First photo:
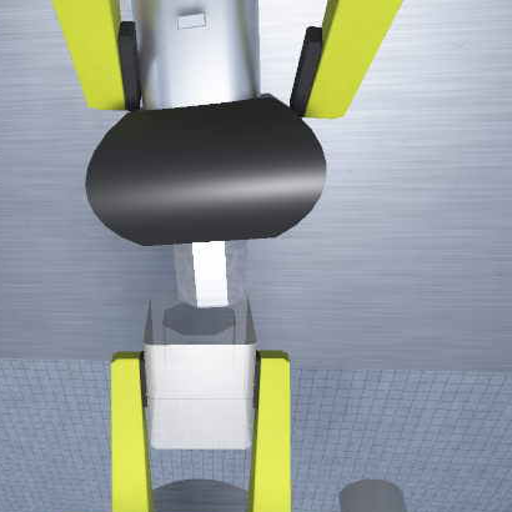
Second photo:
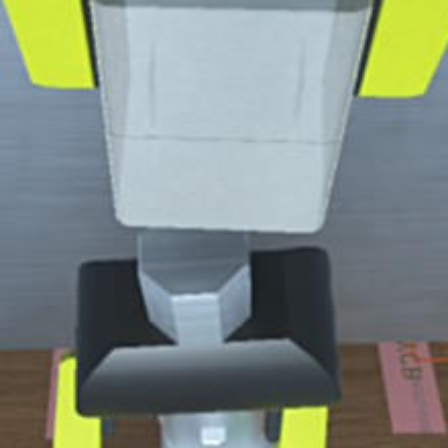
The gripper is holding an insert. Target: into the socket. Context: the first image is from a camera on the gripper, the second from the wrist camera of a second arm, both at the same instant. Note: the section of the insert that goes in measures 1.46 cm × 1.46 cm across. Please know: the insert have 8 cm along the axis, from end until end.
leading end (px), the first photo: x=214, y=294
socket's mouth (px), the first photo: x=199, y=317
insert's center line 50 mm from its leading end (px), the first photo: x=195, y=24
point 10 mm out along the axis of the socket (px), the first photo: x=198, y=278
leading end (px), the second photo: x=192, y=248
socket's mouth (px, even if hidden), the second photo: x=222, y=147
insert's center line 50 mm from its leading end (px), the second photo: x=211, y=394
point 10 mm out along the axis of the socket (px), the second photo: x=219, y=200
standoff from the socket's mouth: 10.0 mm
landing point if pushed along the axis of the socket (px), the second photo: x=193, y=198
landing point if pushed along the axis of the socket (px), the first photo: x=213, y=334

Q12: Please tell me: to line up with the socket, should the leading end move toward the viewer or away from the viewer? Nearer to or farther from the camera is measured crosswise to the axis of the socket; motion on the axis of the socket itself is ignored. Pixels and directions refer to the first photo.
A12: away

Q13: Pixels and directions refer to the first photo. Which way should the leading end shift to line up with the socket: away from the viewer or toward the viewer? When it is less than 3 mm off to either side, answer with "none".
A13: away

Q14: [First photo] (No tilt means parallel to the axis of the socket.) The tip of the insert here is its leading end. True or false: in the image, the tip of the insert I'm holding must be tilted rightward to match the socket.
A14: False

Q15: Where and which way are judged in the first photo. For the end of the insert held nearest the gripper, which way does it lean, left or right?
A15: left

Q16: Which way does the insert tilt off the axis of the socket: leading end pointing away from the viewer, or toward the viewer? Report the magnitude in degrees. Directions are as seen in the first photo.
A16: toward, 4°

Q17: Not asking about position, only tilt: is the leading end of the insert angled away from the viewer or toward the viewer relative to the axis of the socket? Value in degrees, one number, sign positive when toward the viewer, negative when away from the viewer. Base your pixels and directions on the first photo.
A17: +4
